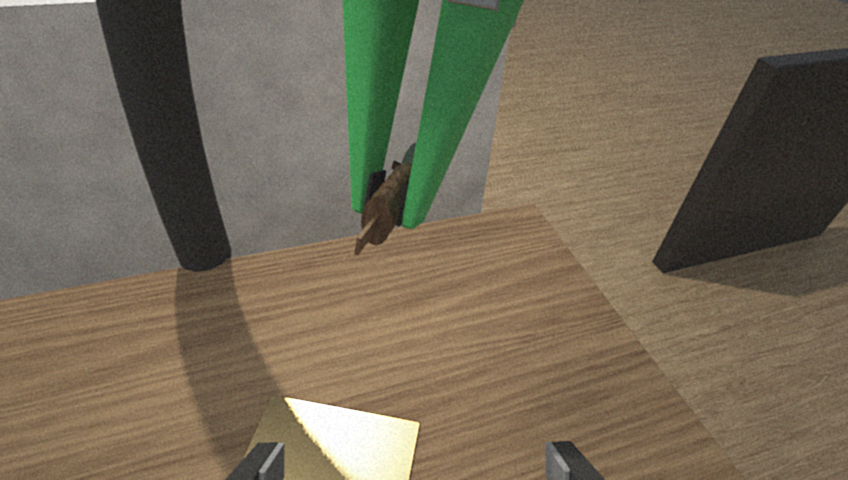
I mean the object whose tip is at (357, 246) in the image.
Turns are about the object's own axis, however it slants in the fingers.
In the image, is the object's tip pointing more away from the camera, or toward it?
Toward
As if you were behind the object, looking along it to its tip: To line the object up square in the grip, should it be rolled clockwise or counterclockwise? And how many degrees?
Clockwise, 11 degrees
